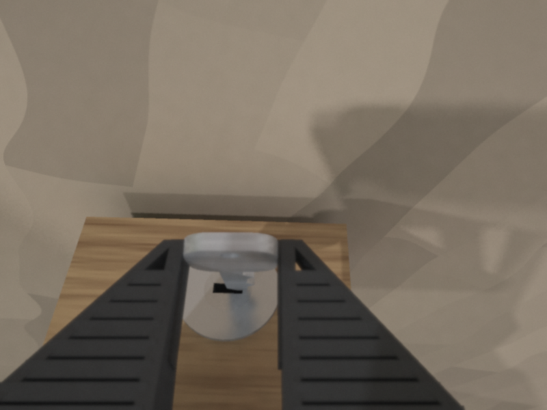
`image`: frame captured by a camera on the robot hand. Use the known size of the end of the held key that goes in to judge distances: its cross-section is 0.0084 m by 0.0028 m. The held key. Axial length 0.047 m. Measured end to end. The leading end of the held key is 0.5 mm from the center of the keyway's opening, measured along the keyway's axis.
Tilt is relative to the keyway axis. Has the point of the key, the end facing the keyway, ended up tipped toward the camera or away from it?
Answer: Away from it
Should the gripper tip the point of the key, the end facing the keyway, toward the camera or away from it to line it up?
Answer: Toward the camera
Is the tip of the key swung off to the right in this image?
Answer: Yes.
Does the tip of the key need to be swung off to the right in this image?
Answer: No.
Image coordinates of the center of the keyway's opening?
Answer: x=228, y=288
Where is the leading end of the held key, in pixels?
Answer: x=242, y=285
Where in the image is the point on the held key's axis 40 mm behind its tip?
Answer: x=231, y=251
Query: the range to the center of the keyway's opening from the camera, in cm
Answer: 13.8 cm
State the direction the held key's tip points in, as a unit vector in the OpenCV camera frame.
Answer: [-0.01, 0.35, 0.94]
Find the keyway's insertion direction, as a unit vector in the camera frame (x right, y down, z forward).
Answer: [0.00, 0.59, 0.81]
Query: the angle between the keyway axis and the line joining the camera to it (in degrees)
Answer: 26°
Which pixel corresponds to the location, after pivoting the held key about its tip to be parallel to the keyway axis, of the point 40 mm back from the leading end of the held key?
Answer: x=232, y=207
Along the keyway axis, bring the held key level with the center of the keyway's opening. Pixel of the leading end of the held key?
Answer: x=242, y=286
